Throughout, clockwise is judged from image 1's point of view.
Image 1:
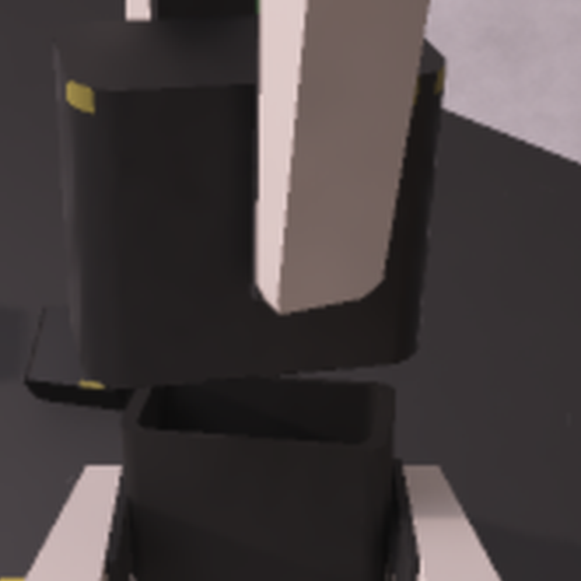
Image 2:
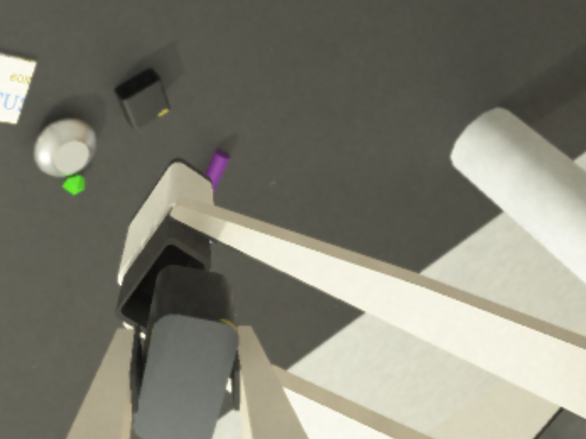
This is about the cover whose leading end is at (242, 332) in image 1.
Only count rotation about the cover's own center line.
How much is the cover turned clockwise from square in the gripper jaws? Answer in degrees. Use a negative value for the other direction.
+12.9
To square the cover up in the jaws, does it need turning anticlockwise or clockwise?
anticlockwise
